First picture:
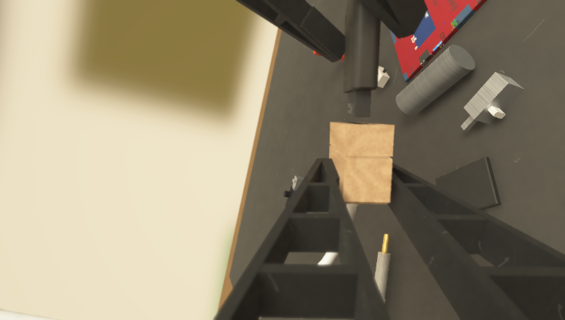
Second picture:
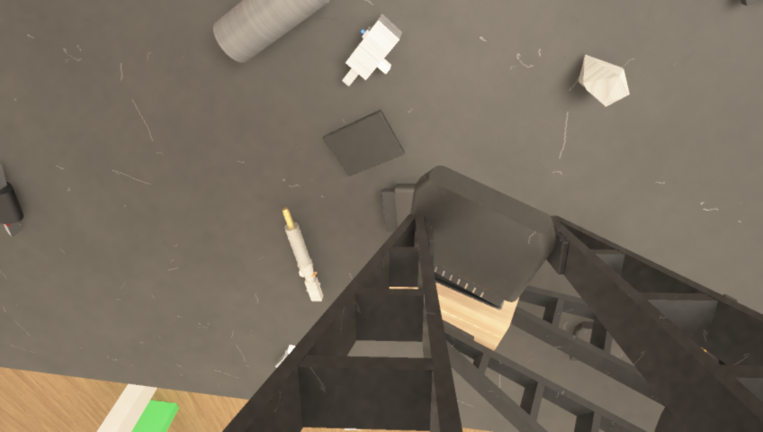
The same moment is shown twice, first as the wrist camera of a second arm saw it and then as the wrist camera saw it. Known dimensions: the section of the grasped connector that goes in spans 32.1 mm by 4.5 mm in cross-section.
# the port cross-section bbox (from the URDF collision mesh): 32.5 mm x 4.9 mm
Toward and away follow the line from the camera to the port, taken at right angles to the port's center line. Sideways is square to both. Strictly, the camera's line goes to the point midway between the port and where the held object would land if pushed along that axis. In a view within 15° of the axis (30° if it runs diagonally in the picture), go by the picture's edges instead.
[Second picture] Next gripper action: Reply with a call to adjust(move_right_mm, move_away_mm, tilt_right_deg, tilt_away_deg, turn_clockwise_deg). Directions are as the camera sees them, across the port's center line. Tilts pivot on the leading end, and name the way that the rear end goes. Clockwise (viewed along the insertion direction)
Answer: adjust(-0.1, 0.0, -2, 1, -5)
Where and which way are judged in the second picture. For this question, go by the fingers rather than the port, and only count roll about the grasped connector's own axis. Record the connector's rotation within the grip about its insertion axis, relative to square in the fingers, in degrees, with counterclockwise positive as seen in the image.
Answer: -30°
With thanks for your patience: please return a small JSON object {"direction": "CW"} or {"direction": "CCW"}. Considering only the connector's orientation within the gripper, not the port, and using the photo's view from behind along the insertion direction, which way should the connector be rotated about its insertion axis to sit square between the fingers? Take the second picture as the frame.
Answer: {"direction": "CCW"}
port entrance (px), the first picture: (356, 123)
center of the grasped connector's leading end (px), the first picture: (356, 114)
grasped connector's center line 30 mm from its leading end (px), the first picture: (359, 25)
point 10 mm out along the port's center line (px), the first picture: (357, 94)
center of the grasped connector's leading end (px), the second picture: (456, 277)
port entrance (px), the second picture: (455, 281)
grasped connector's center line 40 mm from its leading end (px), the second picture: (485, 204)
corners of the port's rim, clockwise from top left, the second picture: (413, 257), (504, 296), (499, 308), (408, 268)
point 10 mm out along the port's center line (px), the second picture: (459, 266)
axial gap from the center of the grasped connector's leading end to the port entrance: 2.9 mm
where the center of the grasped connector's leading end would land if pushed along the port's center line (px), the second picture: (455, 281)
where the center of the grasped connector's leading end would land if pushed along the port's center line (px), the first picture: (356, 123)
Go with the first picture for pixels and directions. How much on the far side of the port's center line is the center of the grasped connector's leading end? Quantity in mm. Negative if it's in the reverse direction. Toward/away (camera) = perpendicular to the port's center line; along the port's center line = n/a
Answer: -0.1
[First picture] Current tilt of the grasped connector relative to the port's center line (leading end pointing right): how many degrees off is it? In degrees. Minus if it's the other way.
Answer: 0
